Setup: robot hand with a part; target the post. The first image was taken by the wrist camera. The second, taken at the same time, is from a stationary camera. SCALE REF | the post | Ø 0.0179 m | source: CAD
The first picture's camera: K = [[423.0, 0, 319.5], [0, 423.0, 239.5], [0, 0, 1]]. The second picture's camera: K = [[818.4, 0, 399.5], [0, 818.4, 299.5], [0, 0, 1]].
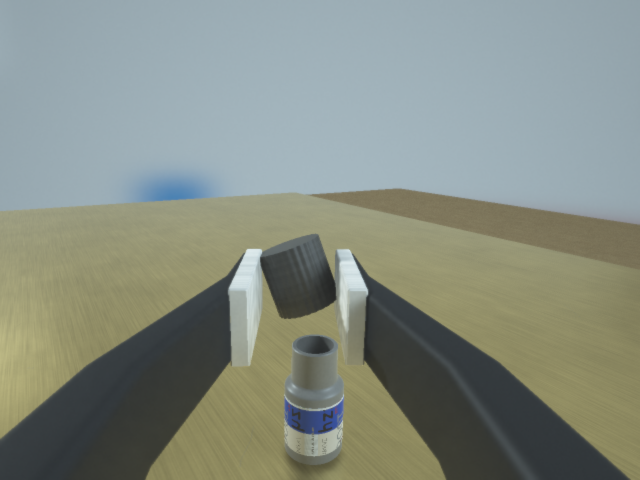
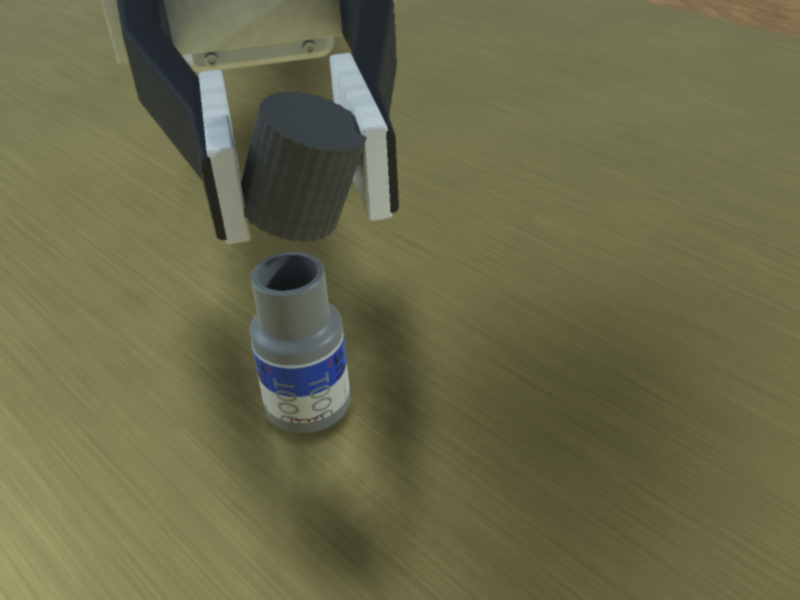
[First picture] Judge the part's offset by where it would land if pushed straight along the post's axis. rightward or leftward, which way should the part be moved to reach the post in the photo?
rightward

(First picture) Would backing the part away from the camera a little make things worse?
No

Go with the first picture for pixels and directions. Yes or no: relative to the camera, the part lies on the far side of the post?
No

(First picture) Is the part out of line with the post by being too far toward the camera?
Yes

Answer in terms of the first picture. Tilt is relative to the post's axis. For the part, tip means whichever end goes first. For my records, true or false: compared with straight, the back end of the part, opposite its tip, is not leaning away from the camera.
False

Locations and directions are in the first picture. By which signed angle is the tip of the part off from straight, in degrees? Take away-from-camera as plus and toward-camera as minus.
-5°

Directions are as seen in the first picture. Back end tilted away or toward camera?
away

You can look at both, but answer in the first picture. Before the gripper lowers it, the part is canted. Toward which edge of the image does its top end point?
Left

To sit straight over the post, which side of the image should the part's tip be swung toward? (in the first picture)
Left

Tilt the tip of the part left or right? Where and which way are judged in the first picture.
Left
